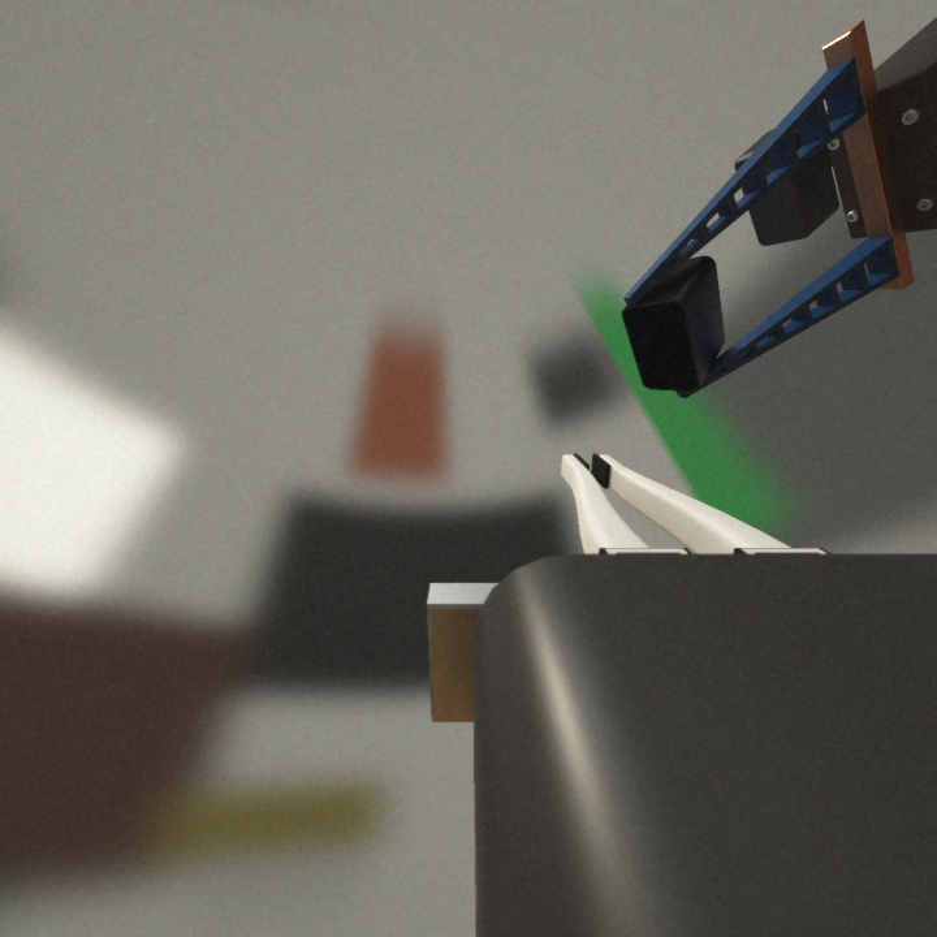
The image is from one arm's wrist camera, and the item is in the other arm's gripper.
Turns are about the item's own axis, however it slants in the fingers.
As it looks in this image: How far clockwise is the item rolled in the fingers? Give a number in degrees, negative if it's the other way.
14
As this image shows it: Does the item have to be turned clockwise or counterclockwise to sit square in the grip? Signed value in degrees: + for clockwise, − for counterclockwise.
-14
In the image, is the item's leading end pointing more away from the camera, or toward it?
toward
